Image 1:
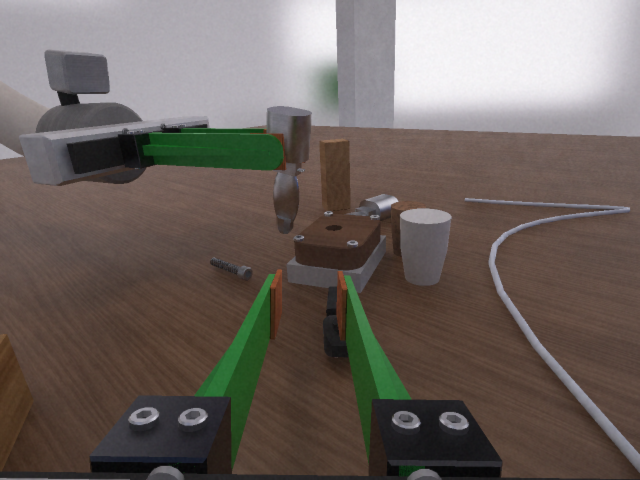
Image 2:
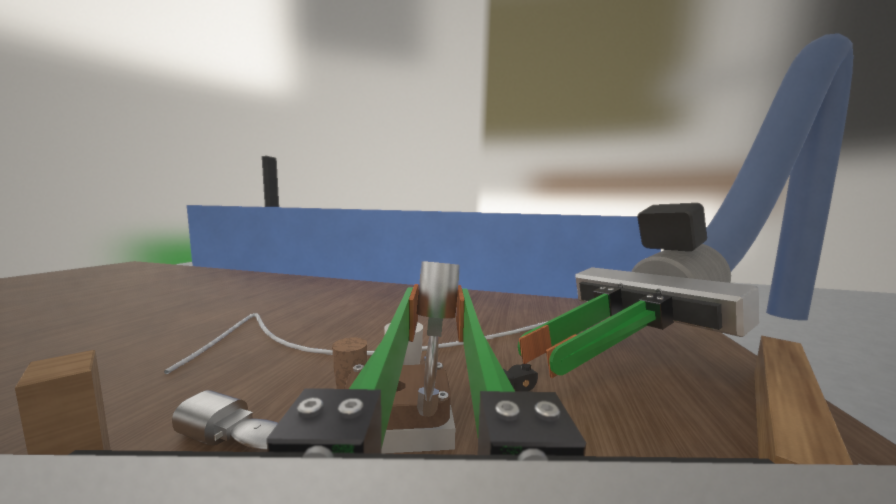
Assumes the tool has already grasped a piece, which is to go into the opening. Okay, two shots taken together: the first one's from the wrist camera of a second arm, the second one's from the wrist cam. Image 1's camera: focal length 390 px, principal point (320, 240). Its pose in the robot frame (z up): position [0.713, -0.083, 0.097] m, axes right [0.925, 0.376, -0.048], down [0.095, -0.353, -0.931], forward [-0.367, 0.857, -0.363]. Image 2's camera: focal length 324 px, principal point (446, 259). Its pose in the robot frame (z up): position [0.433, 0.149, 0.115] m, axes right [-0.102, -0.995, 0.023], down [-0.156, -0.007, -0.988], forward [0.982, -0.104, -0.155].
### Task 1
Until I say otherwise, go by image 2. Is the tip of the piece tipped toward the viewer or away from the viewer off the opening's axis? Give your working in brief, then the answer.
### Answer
If it were straight, the piece would be seen about 56° from end-on
It's seen about 66° from end-on
Its top leans 66 - 56 = 10° away from the viewer, so its tip points toward the viewer
So: Toward
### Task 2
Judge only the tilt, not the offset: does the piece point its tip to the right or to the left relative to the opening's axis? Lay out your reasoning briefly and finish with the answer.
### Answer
Tip at (426, 413)
50 mm back along its center line: (435, 319)
If it were straight, that would be at (428, 324)
The difference has a component of 8.5 px to the right
At about 1.9 px/mm, that's 8.5 / 1.9 = 4.5 mm
Its top leans asin(4.5 / 50) = 5° that way, so its tip points to the left
So: Left
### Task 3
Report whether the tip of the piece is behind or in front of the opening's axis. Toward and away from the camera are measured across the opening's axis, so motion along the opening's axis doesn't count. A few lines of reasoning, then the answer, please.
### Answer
Image 2: tip at (426, 413), opening at (396, 386)
Image 1: tip at (284, 231), opening at (333, 227)
Let g be the gap along the axis, d the offset away from image 2's camera, and s the offset to the right in image 2
s ≈ 17.6 mm
In image 2 it looks -14.5 mm out along the axis: 0.86 g + 0.5 d - 0.02 s = -14.5
In image 1 it looks -34.0 mm across the axis (right is positive): 0.94 d - 0.35 s = -34.0
Solving: g = 0.8 mm, d = -29.6 mm
So: In front
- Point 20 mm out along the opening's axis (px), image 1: (332, 200)
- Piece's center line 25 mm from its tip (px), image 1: (286, 198)
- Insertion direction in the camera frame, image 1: [0.05, 0.93, 0.36]
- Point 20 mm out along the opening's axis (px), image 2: (396, 355)
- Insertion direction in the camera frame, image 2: [-0.02, 0.99, 0.15]
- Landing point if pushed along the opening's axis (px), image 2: (426, 415)
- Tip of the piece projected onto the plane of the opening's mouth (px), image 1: (284, 232)
